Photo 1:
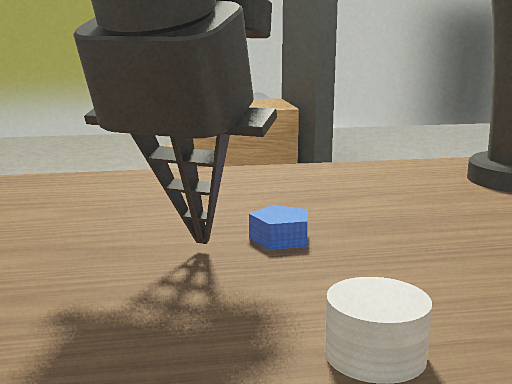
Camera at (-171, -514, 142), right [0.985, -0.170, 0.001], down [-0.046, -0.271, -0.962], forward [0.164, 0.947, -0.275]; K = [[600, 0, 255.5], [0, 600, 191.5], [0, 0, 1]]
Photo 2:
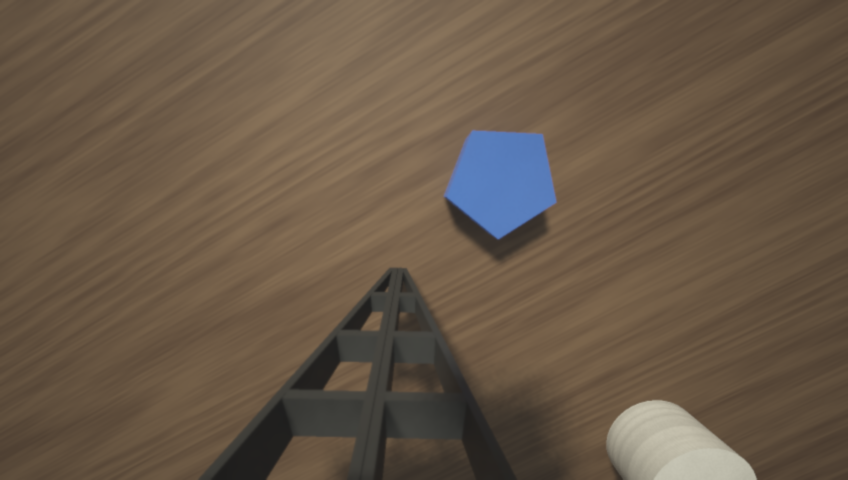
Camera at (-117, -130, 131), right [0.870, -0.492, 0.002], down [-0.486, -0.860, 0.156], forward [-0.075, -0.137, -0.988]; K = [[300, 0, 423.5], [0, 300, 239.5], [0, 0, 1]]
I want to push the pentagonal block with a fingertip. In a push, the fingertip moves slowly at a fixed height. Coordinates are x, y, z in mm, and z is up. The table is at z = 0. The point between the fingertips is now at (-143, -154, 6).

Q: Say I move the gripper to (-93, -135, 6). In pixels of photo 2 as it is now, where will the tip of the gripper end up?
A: (479, 174)

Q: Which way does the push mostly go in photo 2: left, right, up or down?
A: up

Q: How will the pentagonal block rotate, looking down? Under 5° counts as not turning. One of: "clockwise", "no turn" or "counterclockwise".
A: clockwise
